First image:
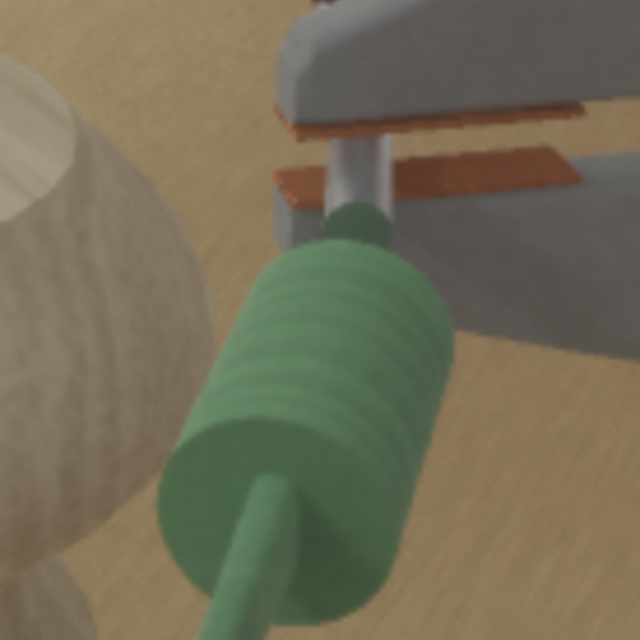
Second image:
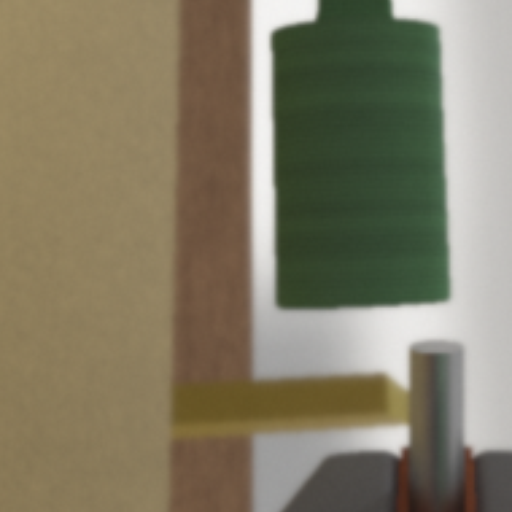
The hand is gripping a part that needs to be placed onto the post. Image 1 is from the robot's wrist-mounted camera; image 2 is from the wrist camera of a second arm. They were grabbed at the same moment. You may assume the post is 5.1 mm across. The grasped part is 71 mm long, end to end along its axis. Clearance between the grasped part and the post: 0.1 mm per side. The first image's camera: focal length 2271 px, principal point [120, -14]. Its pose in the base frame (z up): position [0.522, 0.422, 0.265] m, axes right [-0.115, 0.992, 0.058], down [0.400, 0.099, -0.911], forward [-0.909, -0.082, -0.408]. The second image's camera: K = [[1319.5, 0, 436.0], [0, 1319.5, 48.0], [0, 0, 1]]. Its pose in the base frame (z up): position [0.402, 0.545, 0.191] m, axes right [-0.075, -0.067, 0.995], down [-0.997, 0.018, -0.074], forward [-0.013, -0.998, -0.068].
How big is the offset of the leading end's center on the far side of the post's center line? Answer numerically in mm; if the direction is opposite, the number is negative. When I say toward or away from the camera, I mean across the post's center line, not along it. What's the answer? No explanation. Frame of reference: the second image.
0.5

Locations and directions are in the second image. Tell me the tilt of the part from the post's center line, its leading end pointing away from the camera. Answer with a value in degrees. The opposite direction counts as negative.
-10.0

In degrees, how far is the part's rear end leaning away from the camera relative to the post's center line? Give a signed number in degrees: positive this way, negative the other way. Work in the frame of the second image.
10.0

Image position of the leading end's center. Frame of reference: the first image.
[349, 333]

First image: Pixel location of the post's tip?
[357, 232]

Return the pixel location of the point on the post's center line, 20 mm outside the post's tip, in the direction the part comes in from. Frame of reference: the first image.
[353, 362]

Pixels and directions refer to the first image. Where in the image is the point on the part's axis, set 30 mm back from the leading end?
[257, 570]

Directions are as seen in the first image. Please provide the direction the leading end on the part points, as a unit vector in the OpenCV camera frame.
[0.28, -0.36, 0.89]

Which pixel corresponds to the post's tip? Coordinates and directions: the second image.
[436, 346]

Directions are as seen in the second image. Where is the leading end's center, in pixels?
[363, 305]

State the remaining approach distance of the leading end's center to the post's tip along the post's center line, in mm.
3.6 mm

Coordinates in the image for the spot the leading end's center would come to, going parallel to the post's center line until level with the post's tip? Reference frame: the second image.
[363, 345]

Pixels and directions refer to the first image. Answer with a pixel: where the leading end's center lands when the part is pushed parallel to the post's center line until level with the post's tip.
[349, 310]

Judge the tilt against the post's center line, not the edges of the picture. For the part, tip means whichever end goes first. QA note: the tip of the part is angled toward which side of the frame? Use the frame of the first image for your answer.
Right

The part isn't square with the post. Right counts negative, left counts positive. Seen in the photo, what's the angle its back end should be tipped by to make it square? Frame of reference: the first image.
-9.9°
